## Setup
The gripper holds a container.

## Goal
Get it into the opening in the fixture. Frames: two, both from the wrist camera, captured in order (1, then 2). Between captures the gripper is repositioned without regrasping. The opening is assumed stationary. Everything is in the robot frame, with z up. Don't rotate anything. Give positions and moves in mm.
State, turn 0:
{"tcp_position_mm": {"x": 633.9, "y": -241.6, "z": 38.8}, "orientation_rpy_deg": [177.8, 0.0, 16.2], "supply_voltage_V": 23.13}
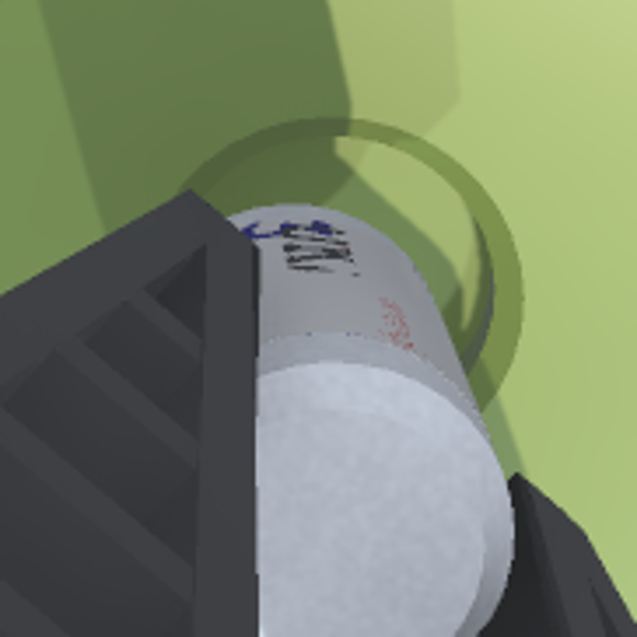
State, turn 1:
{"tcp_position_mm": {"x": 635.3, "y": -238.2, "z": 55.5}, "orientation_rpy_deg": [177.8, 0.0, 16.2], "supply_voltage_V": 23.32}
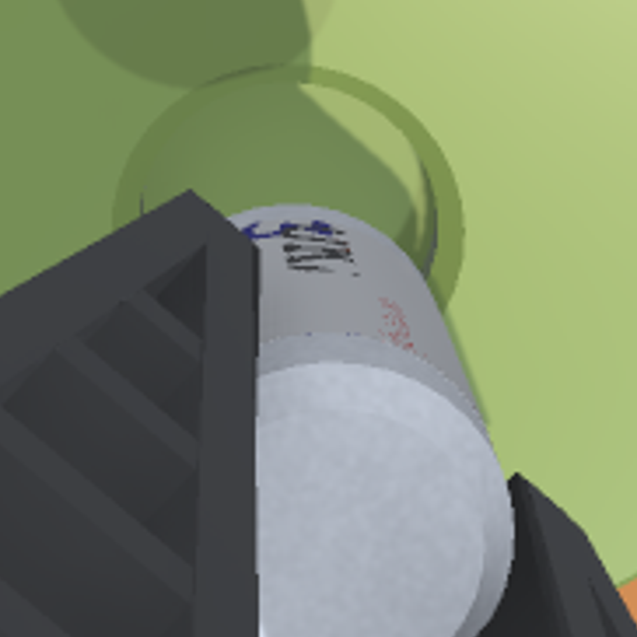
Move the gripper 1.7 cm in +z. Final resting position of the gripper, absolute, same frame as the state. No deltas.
{"x": 635.3, "y": -238.2, "z": 72.5}

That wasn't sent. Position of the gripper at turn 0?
{"x": 633.9, "y": -241.6, "z": 38.8}
